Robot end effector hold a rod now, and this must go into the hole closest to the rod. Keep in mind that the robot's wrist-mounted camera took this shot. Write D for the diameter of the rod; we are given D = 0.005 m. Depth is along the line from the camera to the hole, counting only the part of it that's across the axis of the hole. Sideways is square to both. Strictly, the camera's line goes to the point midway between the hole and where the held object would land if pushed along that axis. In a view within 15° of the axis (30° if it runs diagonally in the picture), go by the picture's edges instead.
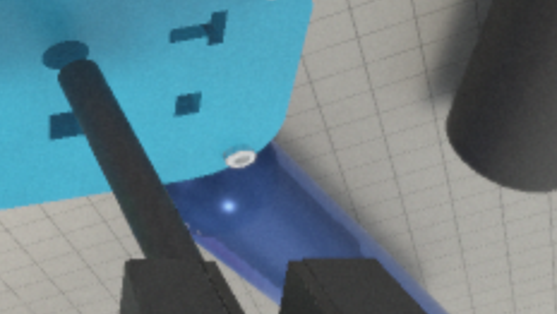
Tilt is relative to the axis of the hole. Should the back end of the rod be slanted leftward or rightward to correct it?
It should be slanted leftward.
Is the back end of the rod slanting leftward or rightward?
It slants rightward.
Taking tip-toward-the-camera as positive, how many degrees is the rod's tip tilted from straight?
-5.0 degrees
